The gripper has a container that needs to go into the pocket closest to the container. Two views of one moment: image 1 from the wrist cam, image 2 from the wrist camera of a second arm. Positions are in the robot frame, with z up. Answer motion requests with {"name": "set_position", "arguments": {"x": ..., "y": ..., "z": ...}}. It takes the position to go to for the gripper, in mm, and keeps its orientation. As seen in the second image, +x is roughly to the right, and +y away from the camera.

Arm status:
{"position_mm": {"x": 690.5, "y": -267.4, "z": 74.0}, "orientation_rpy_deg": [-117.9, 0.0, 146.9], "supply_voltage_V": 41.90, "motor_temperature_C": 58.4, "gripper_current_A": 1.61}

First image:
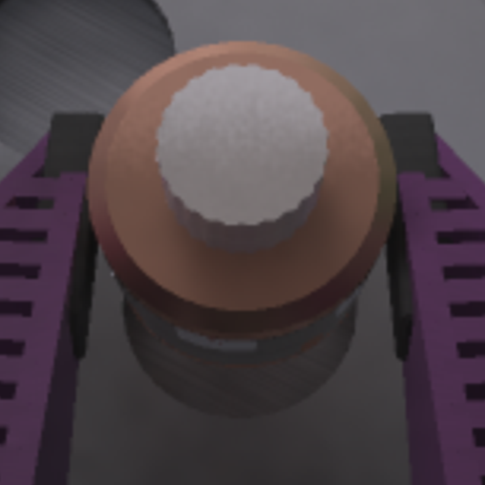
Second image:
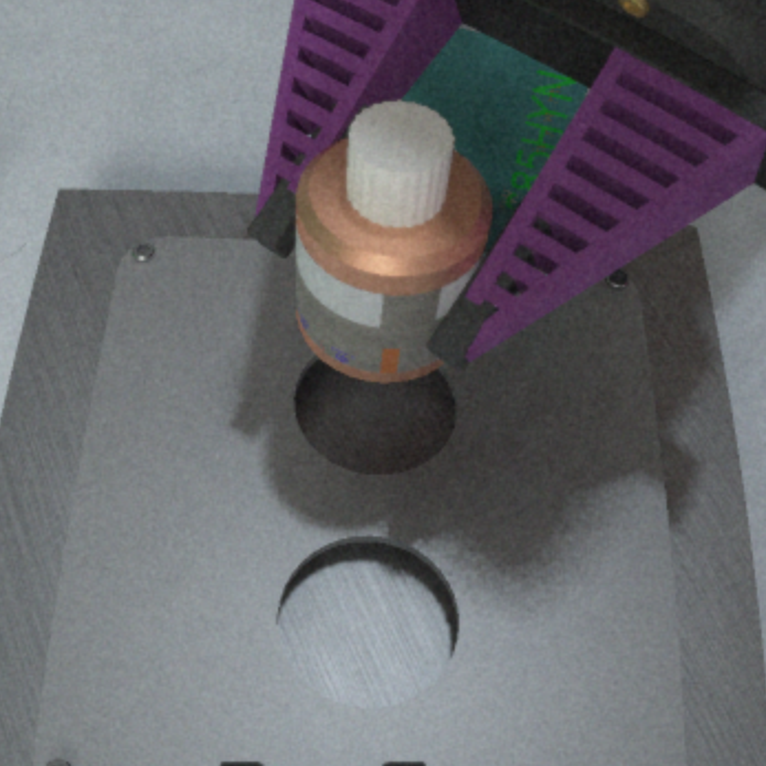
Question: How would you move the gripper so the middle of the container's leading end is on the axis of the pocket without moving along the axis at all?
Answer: {"name": "set_position", "arguments": {"x": 691.6, "y": -266.0, "z": 74.0}}

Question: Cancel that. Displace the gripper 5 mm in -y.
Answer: {"name": "set_position", "arguments": {"x": 690.5, "y": -272.4, "z": 74.0}}
